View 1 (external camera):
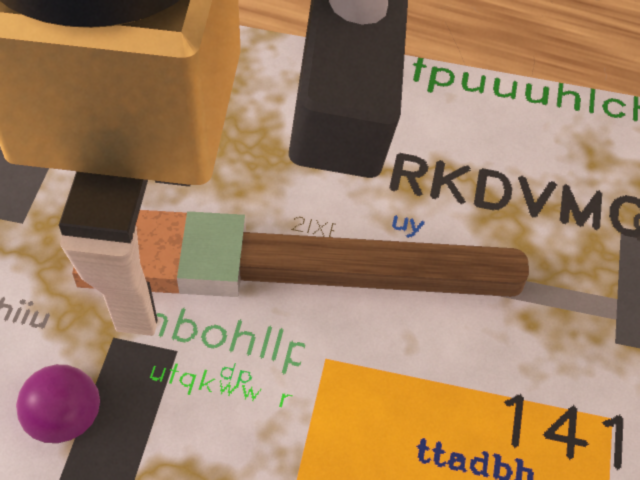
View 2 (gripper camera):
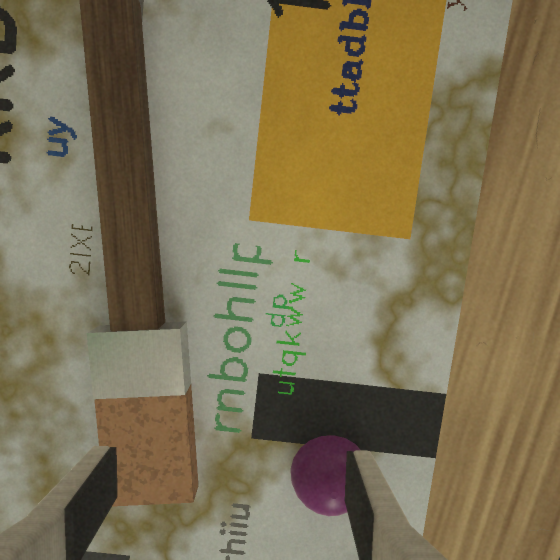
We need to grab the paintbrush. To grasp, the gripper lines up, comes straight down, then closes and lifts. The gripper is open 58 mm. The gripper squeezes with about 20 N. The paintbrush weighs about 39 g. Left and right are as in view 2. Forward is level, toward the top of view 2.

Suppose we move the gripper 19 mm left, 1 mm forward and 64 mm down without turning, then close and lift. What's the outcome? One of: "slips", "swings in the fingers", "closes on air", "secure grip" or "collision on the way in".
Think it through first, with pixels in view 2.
Open fingertips: (124, 382) and (272, 385)
Their height above the table: 9 mm
Way in: a finger hits the paintbrush at (119, 370).
Answer: collision on the way in

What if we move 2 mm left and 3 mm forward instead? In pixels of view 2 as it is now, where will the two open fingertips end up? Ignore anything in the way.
(109, 461) and (337, 465)

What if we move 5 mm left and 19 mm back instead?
(103, 541) and (326, 545)

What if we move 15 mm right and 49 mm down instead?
(205, 396) and (365, 399)

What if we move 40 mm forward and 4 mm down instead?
(115, 312) and (346, 317)

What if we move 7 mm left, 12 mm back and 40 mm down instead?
(139, 441) and (307, 444)

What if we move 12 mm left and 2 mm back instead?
(72, 480) and (299, 484)

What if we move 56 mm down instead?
(169, 390) and (323, 393)
